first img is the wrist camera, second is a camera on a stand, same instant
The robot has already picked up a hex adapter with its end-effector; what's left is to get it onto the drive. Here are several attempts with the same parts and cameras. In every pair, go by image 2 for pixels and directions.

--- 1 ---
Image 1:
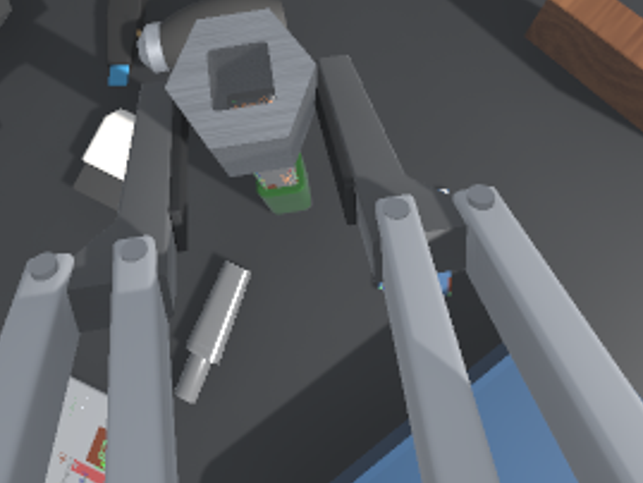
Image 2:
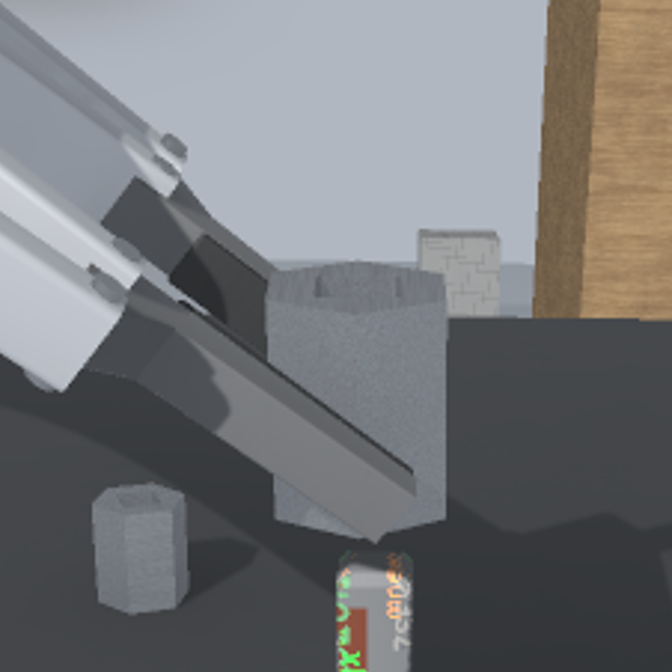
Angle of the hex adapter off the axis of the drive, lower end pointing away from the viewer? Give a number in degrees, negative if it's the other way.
2
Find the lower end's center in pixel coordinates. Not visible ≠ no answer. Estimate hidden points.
(361, 501)

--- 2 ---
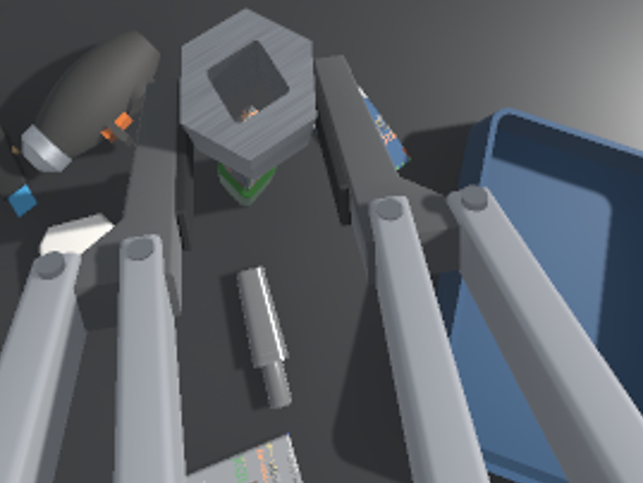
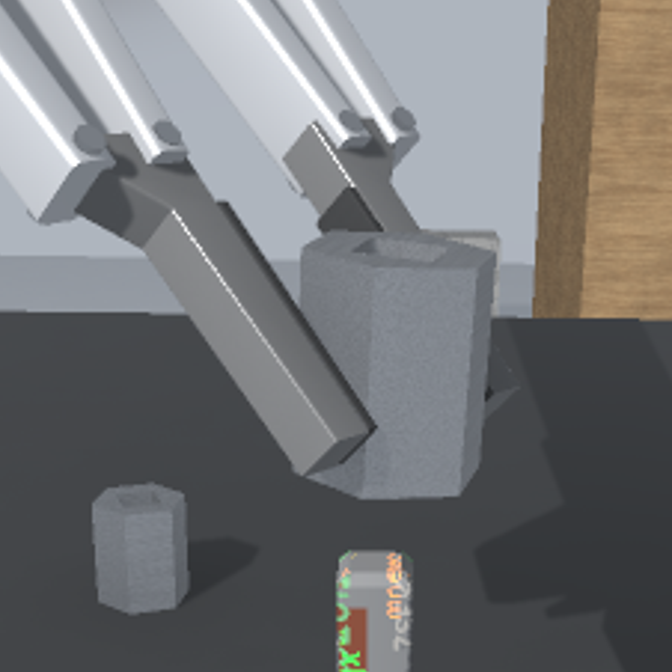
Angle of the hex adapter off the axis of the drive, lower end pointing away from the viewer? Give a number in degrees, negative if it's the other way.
-1
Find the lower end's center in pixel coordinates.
(388, 470)

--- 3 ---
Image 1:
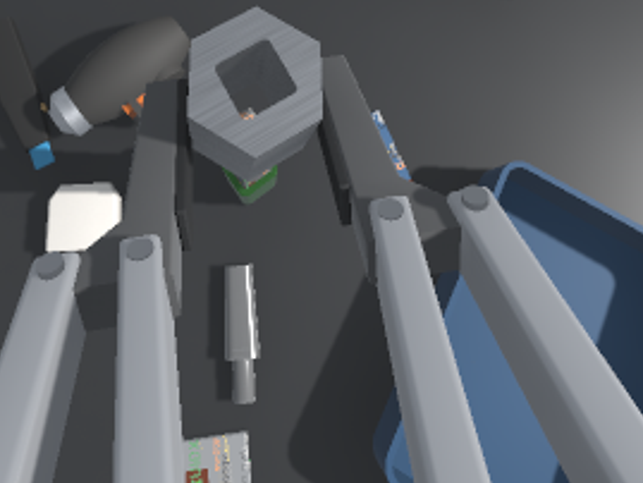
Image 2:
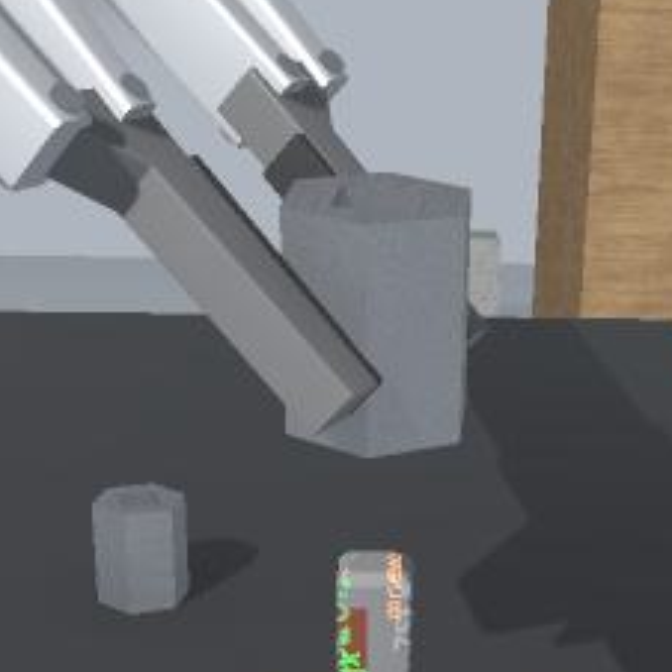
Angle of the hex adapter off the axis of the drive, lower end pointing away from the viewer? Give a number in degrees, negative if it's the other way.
4
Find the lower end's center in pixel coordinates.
(377, 420)
